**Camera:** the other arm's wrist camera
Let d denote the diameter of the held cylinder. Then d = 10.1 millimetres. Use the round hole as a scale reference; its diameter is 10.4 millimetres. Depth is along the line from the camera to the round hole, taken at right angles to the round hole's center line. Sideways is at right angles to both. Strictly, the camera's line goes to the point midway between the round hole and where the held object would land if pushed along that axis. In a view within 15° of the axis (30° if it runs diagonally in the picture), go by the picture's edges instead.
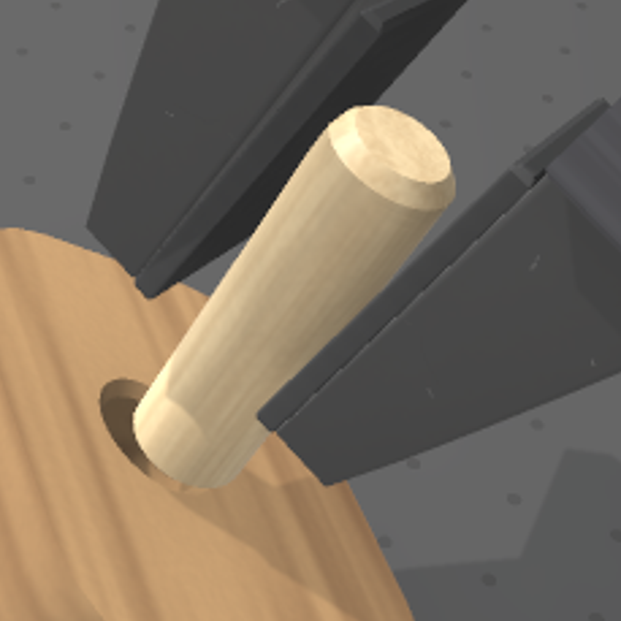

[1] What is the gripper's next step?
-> Tilt the held cylinder's tail end 7° toward the bottom of the picture and 13° further from the camera, pivoting on its tip. Move the held cylinder 0.002 m toward the top of the picture and 0.002 m further from the camera. Then guide it straight in.
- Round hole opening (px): (158, 435)
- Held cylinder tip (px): (181, 448)
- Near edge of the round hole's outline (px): (135, 456)
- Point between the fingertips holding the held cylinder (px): (255, 319)
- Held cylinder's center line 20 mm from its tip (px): (297, 289)
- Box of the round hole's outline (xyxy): [109, 388, 204, 484]
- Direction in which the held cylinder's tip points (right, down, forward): [-0.40, 0.61, 0.69]
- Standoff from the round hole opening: 0.002 m
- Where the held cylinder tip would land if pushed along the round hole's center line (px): (169, 460)
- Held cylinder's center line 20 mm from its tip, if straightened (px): (343, 291)
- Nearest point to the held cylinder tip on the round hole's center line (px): (170, 423)
